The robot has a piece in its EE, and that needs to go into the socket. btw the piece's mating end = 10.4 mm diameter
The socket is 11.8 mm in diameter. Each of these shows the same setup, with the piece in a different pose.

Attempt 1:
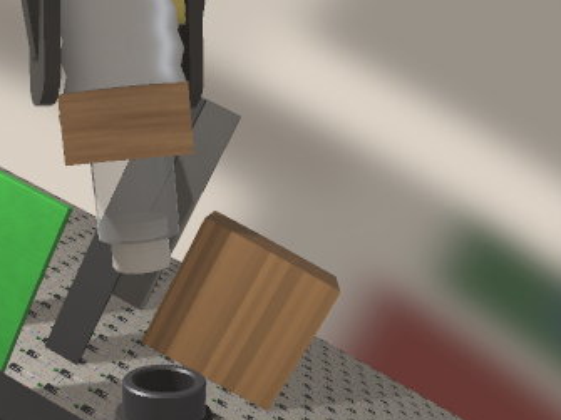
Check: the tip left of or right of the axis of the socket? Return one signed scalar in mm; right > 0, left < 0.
-4.4
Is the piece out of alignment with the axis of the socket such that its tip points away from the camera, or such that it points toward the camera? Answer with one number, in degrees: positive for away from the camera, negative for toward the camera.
+3
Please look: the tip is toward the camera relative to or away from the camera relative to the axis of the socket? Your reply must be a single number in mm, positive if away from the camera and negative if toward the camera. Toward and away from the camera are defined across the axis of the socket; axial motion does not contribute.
+0.2
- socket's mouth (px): [164, 379]

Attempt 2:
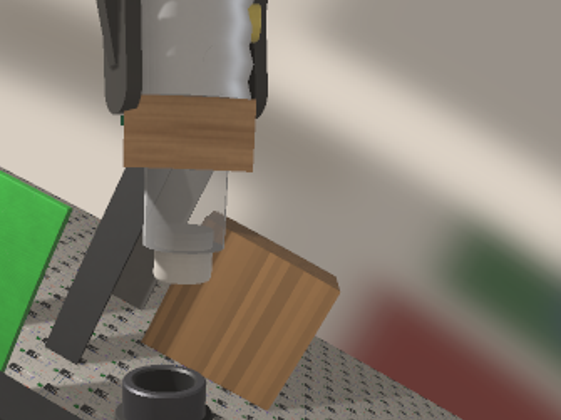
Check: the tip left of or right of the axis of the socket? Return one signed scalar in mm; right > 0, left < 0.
+2.8
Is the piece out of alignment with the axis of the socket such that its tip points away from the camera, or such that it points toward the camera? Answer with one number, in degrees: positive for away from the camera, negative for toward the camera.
+2
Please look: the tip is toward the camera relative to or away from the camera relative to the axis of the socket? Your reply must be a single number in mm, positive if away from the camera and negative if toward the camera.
-0.9
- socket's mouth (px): [164, 379]

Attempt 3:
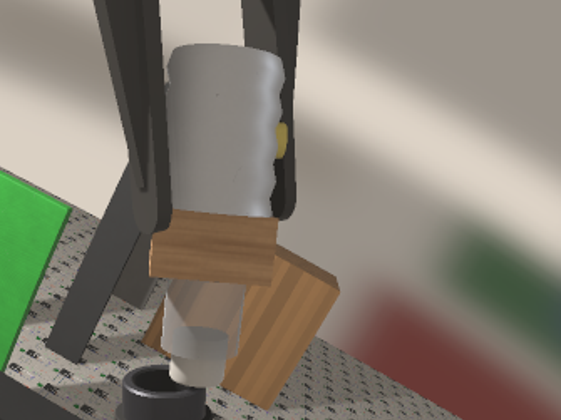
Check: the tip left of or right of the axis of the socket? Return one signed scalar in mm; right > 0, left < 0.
+6.0
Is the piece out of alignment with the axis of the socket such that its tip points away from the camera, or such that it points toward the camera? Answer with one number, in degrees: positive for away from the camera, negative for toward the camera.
-3
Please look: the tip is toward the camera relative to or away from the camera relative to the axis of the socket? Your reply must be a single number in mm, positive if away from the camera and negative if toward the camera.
-0.5
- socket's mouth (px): [164, 379]

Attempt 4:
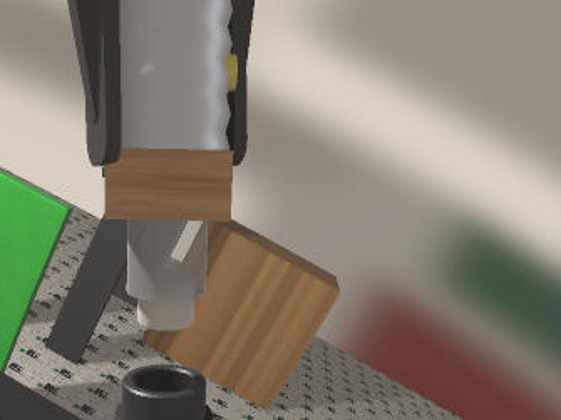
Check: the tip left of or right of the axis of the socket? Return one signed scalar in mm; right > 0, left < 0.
0.0
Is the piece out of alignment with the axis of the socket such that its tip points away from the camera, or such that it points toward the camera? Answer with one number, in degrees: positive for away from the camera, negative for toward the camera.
0
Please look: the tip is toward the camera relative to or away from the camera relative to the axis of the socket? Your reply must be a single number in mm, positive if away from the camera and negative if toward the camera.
0.0
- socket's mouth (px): [164, 379]

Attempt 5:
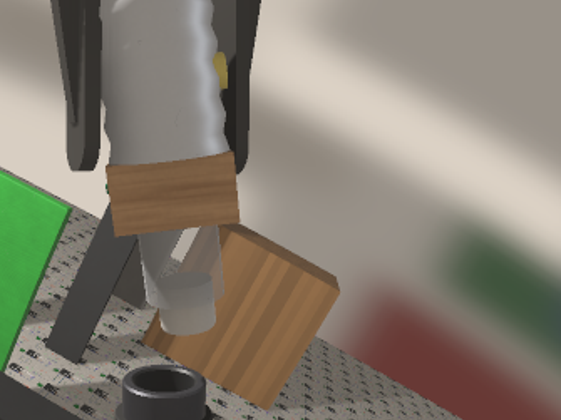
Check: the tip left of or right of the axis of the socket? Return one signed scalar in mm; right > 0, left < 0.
+4.3
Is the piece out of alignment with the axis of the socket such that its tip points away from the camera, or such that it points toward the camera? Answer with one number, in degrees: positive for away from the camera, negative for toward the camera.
+4
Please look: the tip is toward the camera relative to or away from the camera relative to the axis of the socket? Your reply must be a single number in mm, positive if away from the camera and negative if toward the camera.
+1.5
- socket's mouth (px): [164, 379]

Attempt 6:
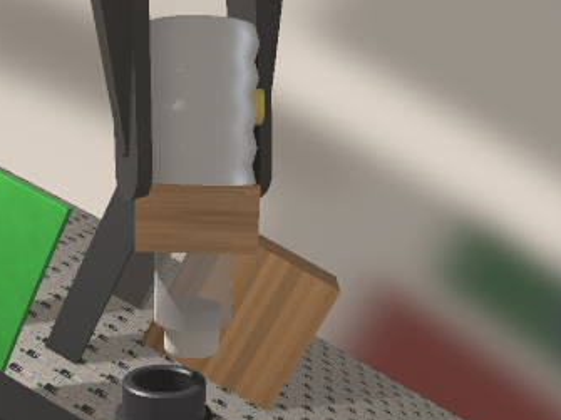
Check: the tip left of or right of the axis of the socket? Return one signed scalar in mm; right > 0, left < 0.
+5.0
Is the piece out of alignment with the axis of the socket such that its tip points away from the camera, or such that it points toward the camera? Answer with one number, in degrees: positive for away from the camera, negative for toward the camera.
0
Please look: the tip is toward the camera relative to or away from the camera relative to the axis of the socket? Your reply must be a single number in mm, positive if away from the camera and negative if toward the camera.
+1.8
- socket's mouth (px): [164, 379]

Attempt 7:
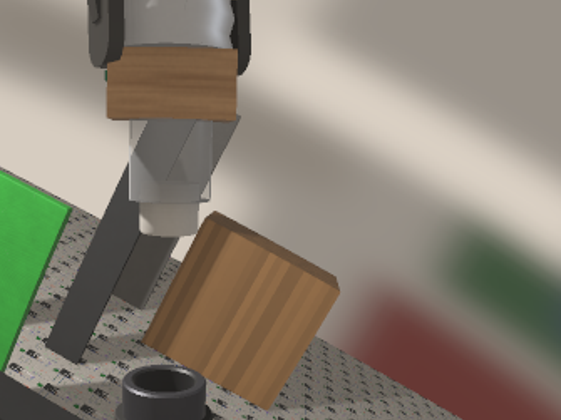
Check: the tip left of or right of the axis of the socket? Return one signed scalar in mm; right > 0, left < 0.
+0.3
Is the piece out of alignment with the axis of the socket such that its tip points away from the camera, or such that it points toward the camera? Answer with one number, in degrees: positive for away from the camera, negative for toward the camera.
0
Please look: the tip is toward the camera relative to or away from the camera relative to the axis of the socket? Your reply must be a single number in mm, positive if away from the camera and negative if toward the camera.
-0.5
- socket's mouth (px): [164, 379]

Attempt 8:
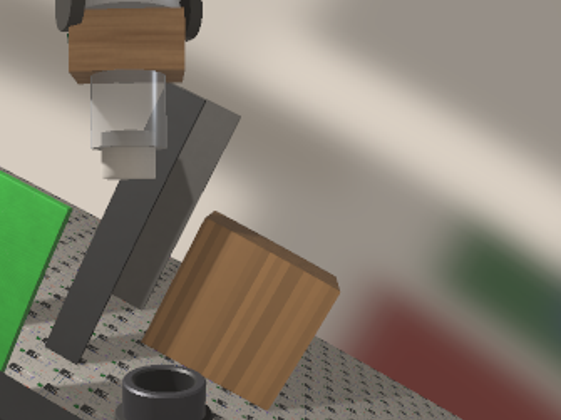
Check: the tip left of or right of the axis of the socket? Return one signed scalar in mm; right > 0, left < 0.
-7.2
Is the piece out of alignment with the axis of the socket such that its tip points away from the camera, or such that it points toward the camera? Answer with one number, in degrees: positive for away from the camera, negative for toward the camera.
-5
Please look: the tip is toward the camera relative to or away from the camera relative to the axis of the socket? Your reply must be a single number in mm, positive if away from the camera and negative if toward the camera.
+9.0
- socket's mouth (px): [164, 379]
